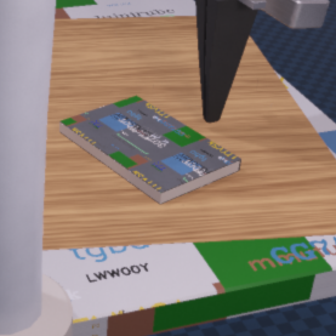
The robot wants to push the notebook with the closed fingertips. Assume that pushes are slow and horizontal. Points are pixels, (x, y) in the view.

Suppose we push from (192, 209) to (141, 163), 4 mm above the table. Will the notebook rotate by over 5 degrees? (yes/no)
yes
